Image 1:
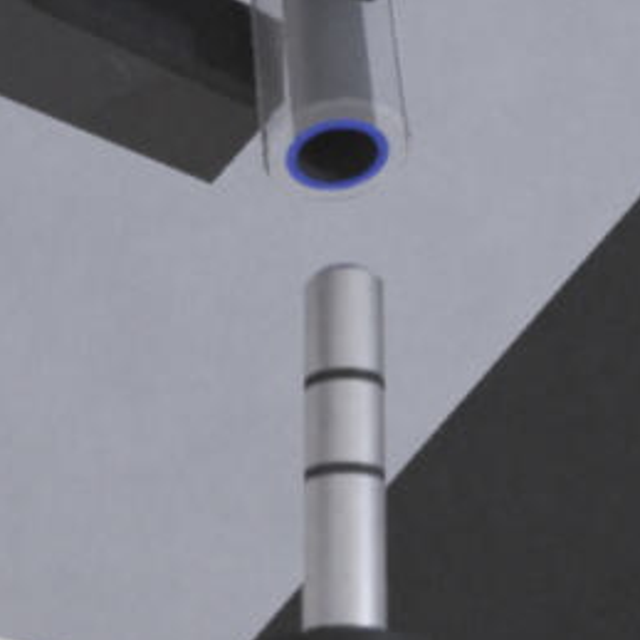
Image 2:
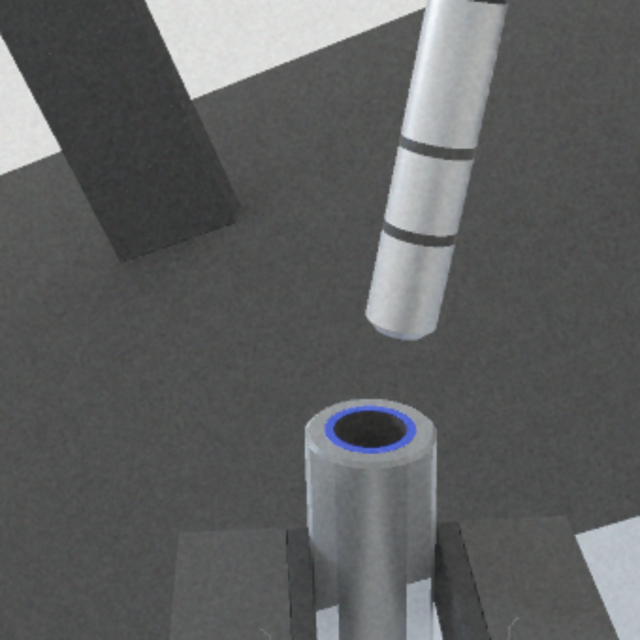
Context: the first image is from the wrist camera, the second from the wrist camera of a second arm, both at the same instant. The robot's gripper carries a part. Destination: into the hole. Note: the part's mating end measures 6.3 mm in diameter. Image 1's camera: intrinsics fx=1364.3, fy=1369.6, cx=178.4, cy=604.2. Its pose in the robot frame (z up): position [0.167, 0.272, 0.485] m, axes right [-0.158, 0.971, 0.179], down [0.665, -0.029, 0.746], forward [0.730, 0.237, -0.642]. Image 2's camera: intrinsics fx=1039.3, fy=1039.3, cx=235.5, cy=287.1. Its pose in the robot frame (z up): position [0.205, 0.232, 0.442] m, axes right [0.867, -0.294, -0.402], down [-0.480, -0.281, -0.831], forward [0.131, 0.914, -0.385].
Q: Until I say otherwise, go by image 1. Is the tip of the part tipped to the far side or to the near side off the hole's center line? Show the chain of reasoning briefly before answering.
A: If it were straight, the part would be seen about 55° from end-on
It's seen about 66° from end-on
Its tail end leans 66 - 55 = 11° to the far side, so its tip points to the near side
Answer: near side
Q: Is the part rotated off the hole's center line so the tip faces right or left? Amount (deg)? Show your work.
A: Tip at (343, 274)
20 mm back along its center line: (344, 516)
If it were straight, that would be at (366, 498)
The difference has a component of 24.2 px left
At about 13.19 px/mm, that's 24.2 / 13.19 = 1.8 mm
Its tail end leans asin(1.8 / 20) = 5° that way, so its tip points right
Answer: right, 5°
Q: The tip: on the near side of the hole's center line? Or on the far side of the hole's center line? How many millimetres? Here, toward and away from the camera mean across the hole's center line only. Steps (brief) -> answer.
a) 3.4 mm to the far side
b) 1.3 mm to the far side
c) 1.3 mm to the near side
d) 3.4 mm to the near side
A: Image 1: tip at (343, 274), hole at (337, 155)
Image 2: tip at (398, 329), hole at (370, 428)
Let g be the gap along the axis, d the offset away from image 1's camera, and s the offset to the right in image 1
s ≈ -0.4 mm
In image 1 it looks 9.1 mm out along the axis: 0.77 g + 0.63 d = 9.1
In image 2 it looks 2.7 mm across the axis (right is positive): 0.7 d - 0.72 s = 2.7
Solving: g = 9.0 mm, d = 3.4 mm
Answer: a
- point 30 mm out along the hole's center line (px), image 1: (371, 489)
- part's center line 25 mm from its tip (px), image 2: (457, 49)
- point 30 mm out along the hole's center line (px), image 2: (366, 105)
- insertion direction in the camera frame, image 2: [0.06, 0.92, 0.39]
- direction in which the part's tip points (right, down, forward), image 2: [-0.14, 0.93, 0.34]
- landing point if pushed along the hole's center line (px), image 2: (398, 417)
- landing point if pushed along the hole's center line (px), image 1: (334, 183)
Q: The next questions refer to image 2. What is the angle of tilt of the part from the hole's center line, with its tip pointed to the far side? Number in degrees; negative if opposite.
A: -4
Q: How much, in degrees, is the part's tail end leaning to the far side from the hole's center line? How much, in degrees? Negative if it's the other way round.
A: 4
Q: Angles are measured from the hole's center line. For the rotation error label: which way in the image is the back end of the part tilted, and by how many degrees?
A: Right, 11°
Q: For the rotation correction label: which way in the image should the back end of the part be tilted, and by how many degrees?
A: Left, 11°
